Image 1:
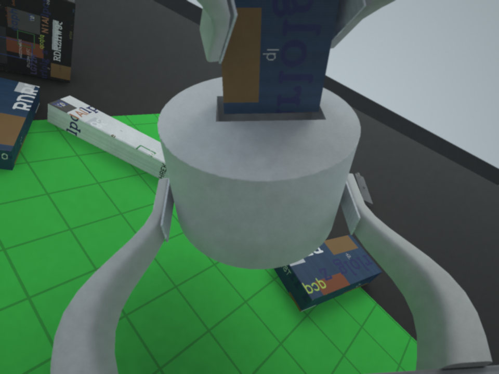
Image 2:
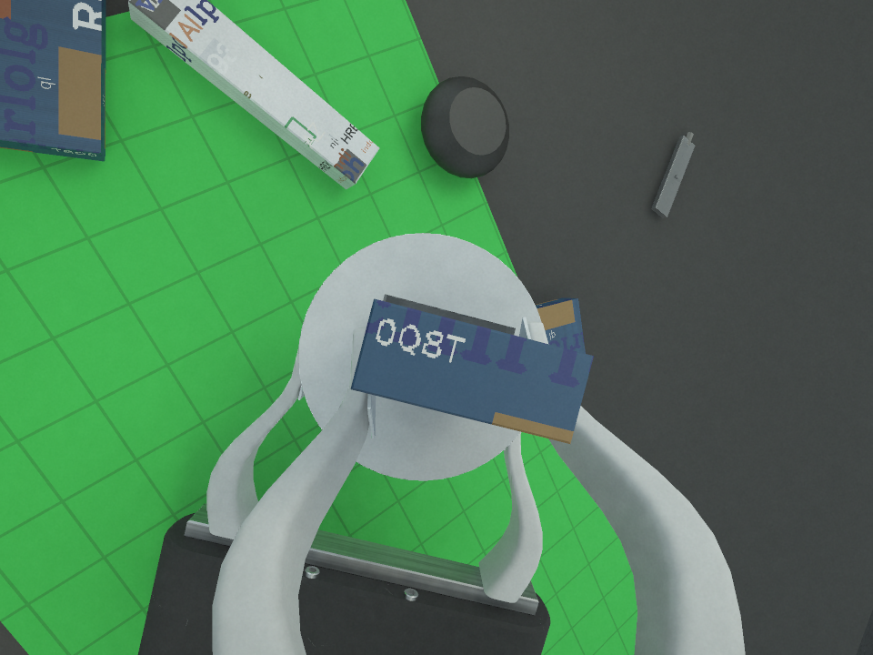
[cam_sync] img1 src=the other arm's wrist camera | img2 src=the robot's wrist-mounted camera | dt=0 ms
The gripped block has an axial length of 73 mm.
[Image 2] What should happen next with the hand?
It's lined up and straight, so slide it straight in.
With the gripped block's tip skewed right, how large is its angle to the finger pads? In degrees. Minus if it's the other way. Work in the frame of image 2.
0
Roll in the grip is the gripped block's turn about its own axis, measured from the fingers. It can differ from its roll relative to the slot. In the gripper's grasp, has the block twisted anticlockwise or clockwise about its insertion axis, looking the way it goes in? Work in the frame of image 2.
Clockwise
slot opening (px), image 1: (268, 107)
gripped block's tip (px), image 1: (269, 104)
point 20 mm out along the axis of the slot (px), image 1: (272, 51)
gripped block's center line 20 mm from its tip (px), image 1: (273, 47)
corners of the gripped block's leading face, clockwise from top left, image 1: (224, 96), (310, 95), (318, 112), (224, 114)
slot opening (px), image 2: (442, 343)
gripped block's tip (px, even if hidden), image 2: (443, 343)
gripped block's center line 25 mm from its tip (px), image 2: (449, 349)
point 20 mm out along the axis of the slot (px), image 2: (447, 347)
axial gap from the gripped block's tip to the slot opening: 1.2 mm
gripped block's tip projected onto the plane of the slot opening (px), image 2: (443, 343)
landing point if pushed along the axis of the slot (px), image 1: (269, 107)
